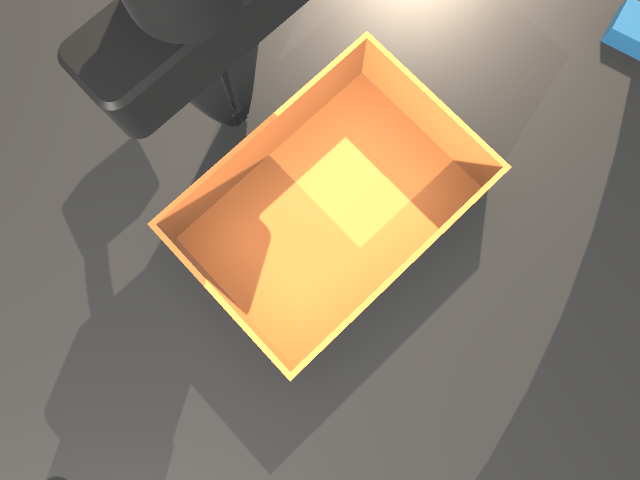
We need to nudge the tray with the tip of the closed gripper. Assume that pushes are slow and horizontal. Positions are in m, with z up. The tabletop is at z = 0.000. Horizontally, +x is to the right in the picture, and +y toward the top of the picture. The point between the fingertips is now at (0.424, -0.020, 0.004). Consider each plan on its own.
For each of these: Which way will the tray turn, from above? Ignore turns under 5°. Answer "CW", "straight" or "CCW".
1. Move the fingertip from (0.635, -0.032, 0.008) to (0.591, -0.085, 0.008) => CW
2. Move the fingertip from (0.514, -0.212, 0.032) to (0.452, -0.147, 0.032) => CW
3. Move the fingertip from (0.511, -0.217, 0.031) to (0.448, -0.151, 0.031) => CW
